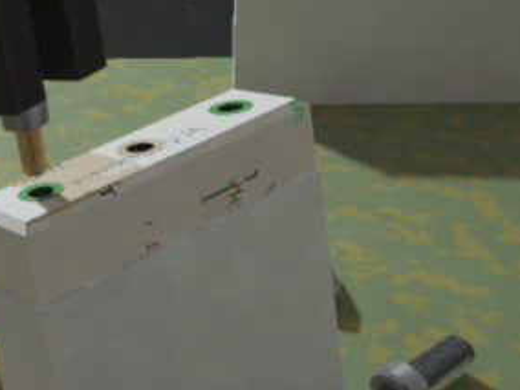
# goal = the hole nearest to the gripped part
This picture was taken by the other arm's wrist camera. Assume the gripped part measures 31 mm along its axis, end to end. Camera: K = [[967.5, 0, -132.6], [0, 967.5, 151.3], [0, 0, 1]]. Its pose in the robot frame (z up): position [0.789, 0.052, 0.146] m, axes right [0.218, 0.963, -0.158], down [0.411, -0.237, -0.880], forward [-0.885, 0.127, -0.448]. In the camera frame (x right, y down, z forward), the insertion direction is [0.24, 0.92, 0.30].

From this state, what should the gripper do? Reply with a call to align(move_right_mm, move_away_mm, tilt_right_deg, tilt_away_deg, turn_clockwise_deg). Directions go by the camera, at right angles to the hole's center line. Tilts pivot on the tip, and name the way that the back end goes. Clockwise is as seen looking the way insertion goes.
align(0.0, 0.0, 0, 0, 0)
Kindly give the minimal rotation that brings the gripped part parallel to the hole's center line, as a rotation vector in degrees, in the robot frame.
[0, 0, 0]
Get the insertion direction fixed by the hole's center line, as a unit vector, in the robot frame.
[0.17, 0.05, -0.98]
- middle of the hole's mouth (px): [40, 192]
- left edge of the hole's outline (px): [27, 194]
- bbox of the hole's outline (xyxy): [27, 186, 54, 197]
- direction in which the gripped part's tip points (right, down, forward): [0.24, 0.92, 0.30]
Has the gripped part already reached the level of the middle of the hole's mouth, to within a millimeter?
no
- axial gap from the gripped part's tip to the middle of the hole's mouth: 4.3 mm
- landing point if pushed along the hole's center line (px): [40, 192]
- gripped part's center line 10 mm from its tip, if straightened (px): [27, 127]
